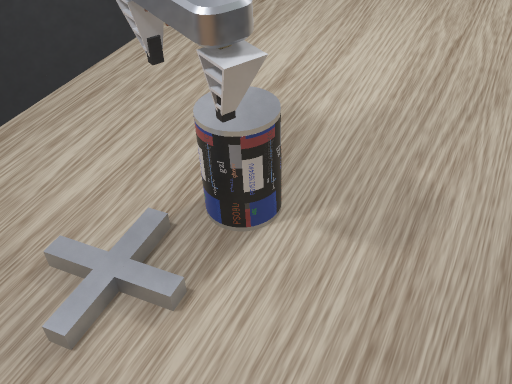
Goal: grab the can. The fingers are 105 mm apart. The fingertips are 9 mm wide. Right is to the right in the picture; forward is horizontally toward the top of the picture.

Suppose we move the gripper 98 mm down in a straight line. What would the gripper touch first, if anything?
The can
